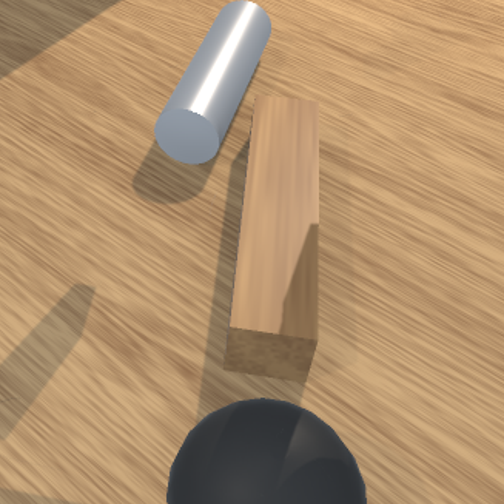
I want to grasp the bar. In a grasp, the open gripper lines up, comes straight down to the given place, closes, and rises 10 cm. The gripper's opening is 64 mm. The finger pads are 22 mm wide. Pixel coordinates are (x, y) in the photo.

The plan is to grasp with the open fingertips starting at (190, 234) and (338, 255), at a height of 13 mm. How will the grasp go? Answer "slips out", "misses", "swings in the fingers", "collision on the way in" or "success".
success
